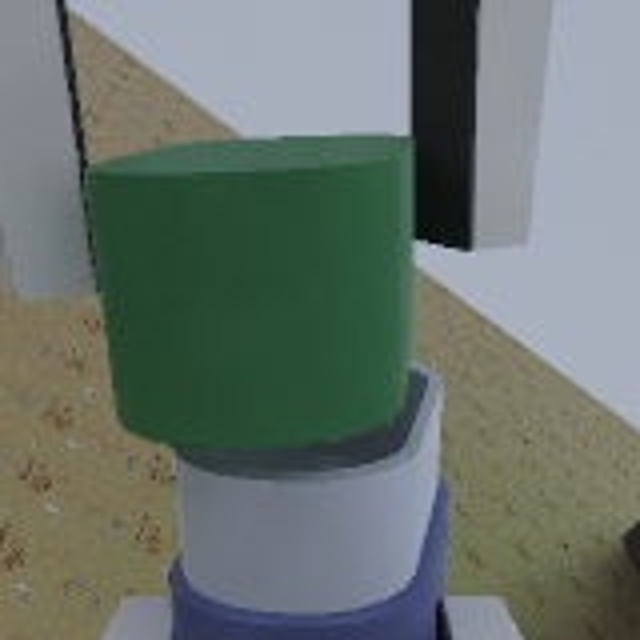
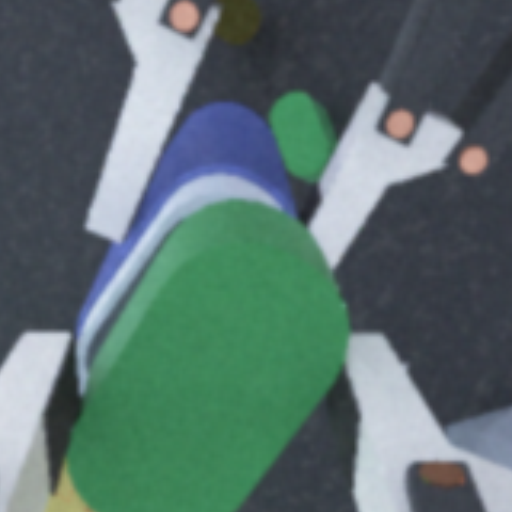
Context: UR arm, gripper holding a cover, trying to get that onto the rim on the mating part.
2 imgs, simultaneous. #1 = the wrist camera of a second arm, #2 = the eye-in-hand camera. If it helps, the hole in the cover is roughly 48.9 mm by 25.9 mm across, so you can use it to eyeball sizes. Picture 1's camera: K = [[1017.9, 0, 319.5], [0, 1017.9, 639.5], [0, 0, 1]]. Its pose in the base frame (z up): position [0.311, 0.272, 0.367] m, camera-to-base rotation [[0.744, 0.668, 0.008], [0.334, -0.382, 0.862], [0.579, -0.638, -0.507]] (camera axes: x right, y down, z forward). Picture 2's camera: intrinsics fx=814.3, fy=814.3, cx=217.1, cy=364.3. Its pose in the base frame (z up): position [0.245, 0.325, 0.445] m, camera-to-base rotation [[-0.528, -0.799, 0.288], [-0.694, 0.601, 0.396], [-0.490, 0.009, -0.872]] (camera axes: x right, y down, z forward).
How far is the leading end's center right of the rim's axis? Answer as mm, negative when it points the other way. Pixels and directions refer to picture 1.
-4.4
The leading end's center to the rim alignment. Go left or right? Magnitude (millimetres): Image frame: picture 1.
right, 4.4 mm
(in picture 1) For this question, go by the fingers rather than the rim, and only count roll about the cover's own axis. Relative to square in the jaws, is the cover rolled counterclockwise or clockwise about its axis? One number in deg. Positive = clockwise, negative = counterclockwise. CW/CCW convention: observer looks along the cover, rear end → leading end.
31.3
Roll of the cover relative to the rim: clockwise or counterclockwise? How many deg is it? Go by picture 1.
counterclockwise, 4.2 degrees
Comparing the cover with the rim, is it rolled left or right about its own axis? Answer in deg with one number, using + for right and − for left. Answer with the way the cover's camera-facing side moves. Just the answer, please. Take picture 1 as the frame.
4.2
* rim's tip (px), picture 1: (320, 406)
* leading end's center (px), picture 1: (280, 375)
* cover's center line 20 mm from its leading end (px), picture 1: (268, 177)
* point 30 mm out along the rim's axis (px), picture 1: (317, 102)
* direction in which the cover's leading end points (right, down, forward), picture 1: [0.04, 0.87, 0.48]
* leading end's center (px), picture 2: (203, 339)
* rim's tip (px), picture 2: (181, 321)
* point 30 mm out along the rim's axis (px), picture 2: (169, 402)
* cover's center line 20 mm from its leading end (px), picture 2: (202, 396)
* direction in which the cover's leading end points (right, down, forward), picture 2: [-0.01, -0.44, 0.90]
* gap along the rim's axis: 3.4 mm
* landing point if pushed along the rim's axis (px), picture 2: (204, 332)
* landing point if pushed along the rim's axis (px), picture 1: (281, 406)
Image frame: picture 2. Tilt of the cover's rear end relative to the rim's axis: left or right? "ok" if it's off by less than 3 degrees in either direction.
ok
